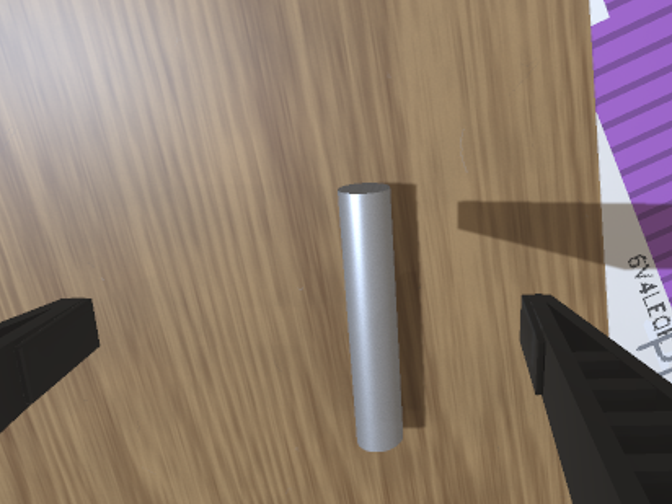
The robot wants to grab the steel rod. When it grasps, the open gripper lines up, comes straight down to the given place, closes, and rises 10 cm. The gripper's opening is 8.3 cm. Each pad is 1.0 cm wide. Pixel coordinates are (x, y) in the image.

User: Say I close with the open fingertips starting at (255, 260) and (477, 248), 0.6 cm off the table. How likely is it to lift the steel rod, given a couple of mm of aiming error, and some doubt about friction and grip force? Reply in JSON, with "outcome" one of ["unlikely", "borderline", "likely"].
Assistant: {"outcome": "likely"}
